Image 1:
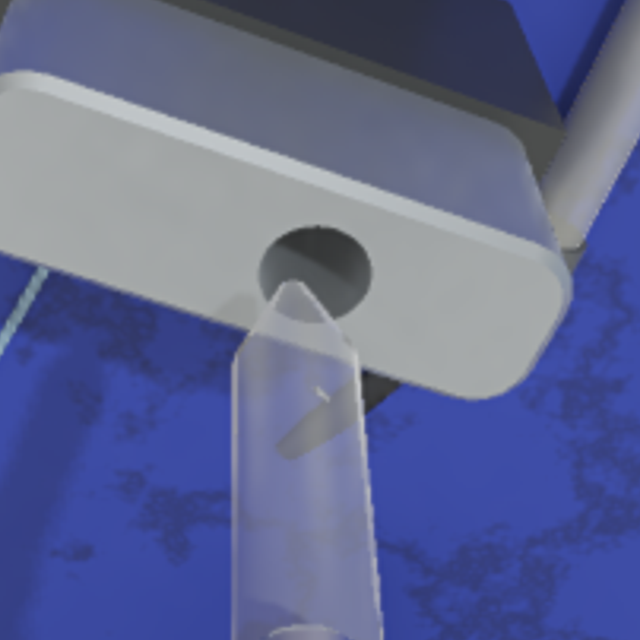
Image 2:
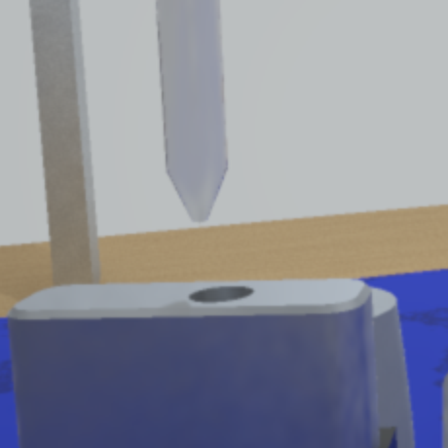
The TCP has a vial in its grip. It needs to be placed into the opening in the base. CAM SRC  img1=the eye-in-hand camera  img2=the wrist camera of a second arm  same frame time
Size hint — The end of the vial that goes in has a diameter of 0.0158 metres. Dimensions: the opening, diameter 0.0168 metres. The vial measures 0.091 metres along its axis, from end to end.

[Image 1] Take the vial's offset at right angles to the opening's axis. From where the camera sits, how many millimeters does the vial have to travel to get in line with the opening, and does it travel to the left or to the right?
3.2 mm, to the right

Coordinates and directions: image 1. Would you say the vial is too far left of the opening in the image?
Yes

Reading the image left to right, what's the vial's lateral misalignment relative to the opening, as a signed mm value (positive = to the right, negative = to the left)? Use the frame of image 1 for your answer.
-3.2 mm

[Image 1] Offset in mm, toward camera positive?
8.9 mm

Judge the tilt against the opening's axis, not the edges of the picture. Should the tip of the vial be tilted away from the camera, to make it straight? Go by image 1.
Yes
